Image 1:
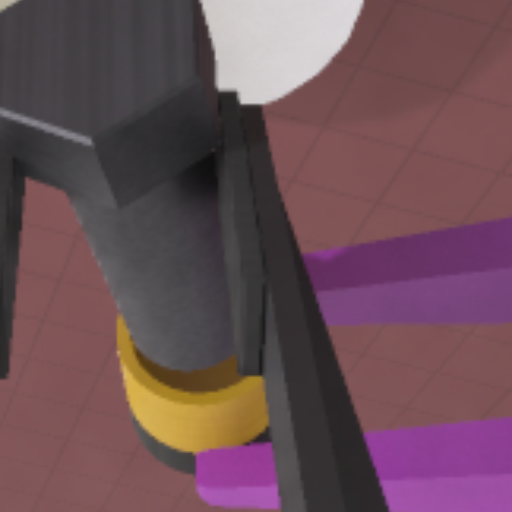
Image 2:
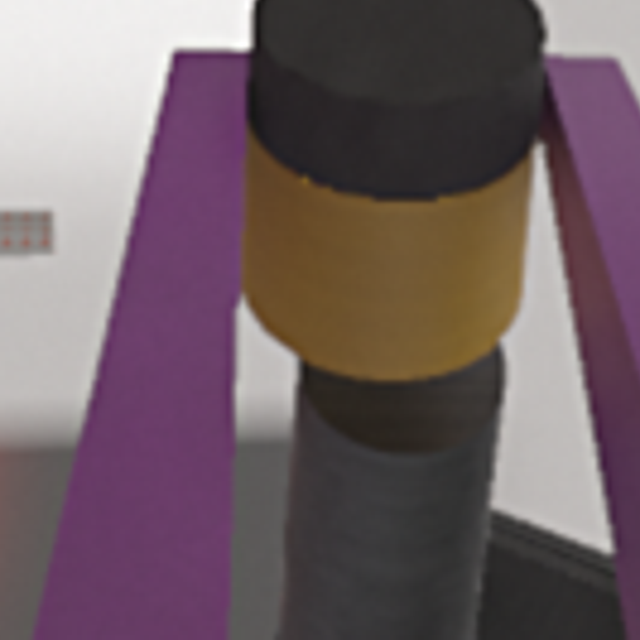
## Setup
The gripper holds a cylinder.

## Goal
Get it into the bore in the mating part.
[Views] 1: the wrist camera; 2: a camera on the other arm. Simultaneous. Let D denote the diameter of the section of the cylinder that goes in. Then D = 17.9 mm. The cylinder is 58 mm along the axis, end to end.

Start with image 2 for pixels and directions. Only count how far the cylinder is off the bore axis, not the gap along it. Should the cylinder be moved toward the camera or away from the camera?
toward the camera
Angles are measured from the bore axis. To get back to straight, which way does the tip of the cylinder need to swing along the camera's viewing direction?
Away from the camera
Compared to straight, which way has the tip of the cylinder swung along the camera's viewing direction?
Toward the camera
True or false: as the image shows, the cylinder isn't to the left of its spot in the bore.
True
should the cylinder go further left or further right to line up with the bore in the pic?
further left
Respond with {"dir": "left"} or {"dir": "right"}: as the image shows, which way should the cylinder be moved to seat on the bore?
{"dir": "left"}
